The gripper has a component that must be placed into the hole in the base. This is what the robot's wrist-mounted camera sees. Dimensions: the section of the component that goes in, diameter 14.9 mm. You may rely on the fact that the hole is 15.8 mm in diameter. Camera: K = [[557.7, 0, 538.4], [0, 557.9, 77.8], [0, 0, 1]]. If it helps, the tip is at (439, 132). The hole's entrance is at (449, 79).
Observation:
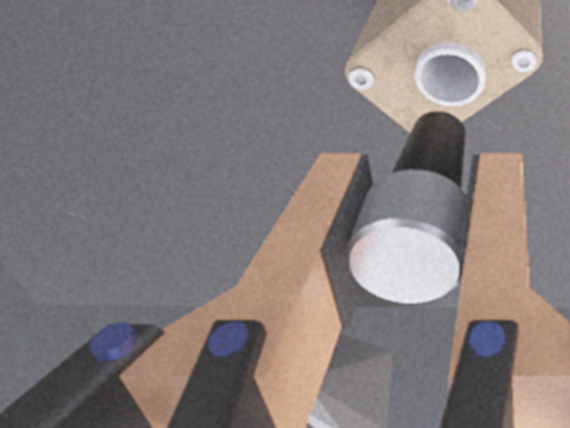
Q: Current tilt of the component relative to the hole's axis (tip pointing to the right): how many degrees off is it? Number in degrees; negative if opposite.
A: 2.0
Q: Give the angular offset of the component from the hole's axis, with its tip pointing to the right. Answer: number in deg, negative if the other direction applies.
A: 2.0
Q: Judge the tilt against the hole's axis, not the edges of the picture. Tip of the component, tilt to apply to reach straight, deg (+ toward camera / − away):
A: 4.0°
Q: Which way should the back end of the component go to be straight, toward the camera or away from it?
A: Away from the camera, by 4.0°.
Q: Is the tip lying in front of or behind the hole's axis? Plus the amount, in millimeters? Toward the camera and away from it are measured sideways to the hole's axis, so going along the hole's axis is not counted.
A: Behind, 1.2 mm
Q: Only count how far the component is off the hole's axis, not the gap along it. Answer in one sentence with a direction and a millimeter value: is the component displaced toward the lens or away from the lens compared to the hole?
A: It is displaced 1.2 mm away from the lens.
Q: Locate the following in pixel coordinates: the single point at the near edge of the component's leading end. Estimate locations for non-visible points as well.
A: (443, 111)
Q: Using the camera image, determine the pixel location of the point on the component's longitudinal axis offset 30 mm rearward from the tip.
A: (415, 226)
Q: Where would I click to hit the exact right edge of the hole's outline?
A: (479, 84)
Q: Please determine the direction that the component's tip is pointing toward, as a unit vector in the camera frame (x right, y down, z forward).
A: [0.00, -0.51, 0.86]
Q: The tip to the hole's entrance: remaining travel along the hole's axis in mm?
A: 20.2 mm
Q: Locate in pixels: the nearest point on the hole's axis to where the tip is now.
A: (439, 128)
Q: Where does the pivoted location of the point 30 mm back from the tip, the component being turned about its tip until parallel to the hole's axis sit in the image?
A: (419, 234)
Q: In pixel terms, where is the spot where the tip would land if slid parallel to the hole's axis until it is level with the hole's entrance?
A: (449, 82)
